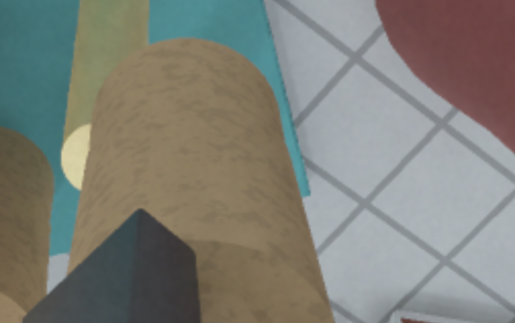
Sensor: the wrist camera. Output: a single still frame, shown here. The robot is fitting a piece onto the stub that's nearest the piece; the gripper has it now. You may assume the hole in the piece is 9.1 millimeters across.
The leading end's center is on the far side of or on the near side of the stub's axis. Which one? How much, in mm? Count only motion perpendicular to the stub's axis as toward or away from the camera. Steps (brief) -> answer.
Leading end at [186, 127], stub at [103, 160]
Gap along the axis ≈ 1.7 mm
Pushed straight on, it lands at [186, 119]
Its miss has a component of 43.3 px to the near side
Scale that way ≈ 8.72 px/mm
Offset = 43.3 / 8.72 = 5.0 mm
=> 5.0 mm to the near side

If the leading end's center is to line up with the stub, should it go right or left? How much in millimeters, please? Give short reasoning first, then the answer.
Leading end at [186, 127], stub at [103, 160]
Gap along the axis ≈ 1.7 mm
Pushed straight on, it lands at [186, 119]
Its miss has a component of 81.5 px right
Scale that way ≈ 9.8 px/mm
Offset = 81.5 / 9.8 = 8.3 mm
=> 8.3 mm left

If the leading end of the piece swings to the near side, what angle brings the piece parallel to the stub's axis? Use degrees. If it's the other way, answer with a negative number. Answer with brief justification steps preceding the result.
If it were straight, the piece would be seen about 27° from end-on
It's seen about 24° from end-on
Its rear end leans 27 - 24 = 3° to the near side, so its leading end points to the far side
=> 3

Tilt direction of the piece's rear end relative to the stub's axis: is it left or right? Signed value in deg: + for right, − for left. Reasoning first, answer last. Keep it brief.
Leading end at [186, 127]
20 mm back along its center line: [190, 219]
If it were straight, that would be at [189, 230]
The difference has a component of 0.5 px right
At about 11.29 px/mm, that's 0.5 / 11.29 = 0.0 mm
Its rear end leans asin(0.0 / 20) = 0° that way
=> 0

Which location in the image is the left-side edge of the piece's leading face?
[91, 124]

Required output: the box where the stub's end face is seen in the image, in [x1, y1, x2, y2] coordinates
[61, 122, 145, 196]

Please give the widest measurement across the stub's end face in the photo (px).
85

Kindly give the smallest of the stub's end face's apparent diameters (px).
74

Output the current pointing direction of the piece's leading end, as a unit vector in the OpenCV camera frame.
[-0.06, -0.52, 0.85]
